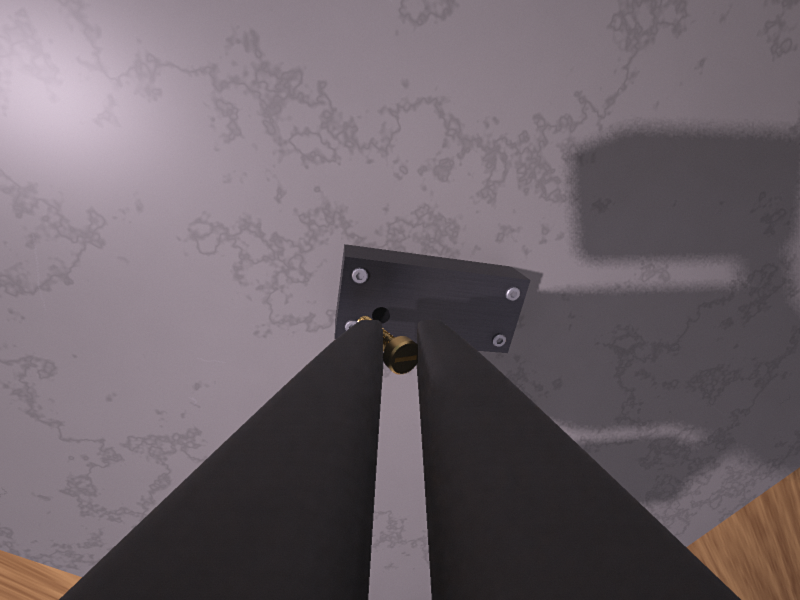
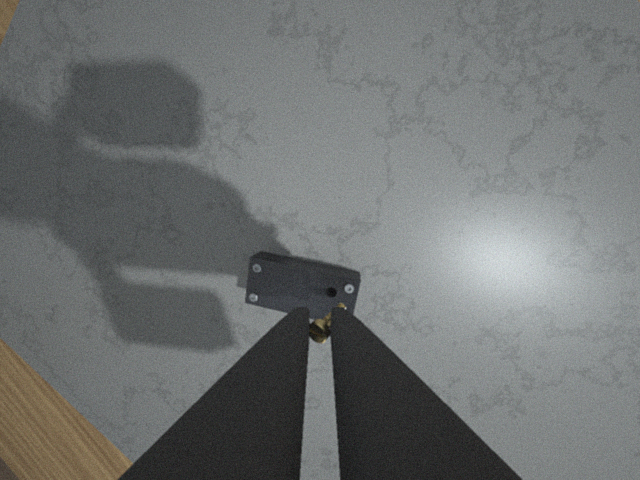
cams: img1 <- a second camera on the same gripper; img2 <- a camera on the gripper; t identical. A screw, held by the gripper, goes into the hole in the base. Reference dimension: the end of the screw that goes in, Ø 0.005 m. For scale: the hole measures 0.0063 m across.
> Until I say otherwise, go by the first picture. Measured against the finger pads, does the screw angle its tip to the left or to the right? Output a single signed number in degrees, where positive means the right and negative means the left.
-30.2
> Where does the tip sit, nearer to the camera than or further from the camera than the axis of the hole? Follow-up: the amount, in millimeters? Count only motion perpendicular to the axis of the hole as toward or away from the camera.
nearer, 3.9 mm
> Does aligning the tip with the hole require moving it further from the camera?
yes
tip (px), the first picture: (363, 323)
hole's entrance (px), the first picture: (381, 315)
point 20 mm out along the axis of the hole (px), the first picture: (387, 343)
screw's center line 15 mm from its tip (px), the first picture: (386, 342)
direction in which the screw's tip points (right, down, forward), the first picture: [-0.50, -0.31, 0.81]
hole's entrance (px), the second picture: (331, 292)
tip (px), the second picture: (341, 307)
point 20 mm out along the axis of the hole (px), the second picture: (327, 309)
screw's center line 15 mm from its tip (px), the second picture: (327, 321)
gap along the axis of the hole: 11.5 mm
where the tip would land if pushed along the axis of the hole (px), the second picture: (342, 298)
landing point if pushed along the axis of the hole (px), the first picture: (361, 308)
